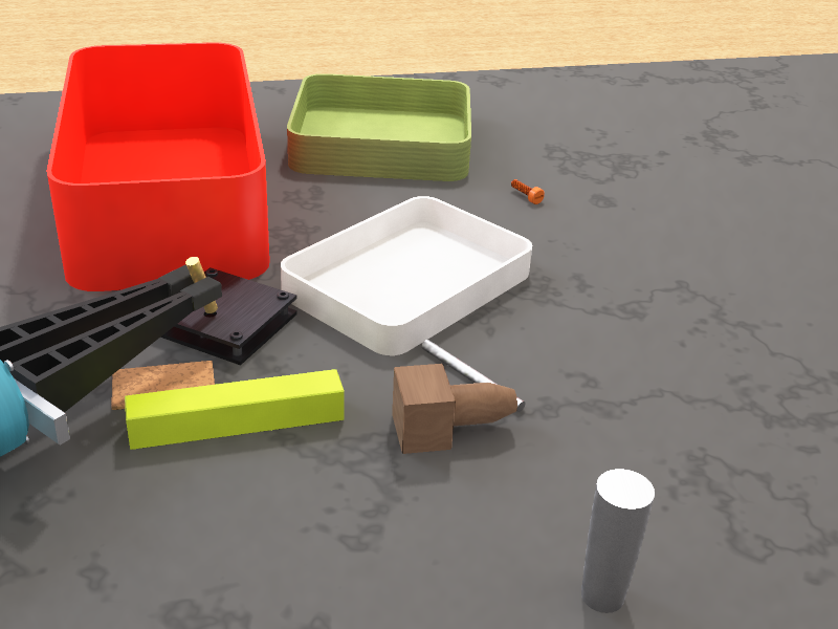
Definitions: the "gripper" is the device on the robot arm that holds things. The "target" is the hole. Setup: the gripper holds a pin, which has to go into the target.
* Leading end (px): (211,309)
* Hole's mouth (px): (210,313)
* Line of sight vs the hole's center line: 57°
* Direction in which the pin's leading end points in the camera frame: [0.15, 0.72, 0.68]
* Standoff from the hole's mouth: 4 mm
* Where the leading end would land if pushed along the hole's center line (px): (211,314)
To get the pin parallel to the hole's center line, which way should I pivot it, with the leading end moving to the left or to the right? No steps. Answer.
Left
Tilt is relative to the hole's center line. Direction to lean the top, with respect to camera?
Away from the camera.
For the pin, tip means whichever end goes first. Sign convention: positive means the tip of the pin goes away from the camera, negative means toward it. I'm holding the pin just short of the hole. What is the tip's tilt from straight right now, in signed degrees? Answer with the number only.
7
